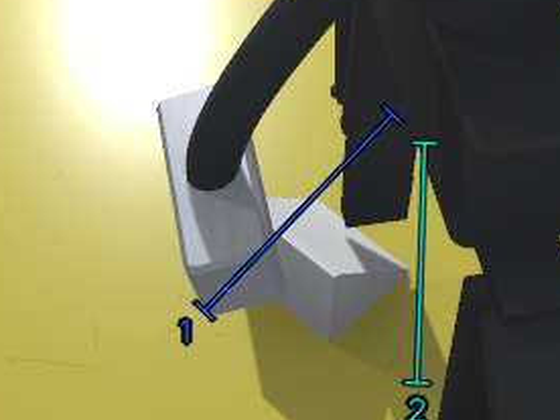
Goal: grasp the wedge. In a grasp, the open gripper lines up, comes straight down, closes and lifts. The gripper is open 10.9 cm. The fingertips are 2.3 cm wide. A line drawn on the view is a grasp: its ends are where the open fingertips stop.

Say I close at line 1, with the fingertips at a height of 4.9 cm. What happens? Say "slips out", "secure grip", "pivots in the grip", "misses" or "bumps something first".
misses
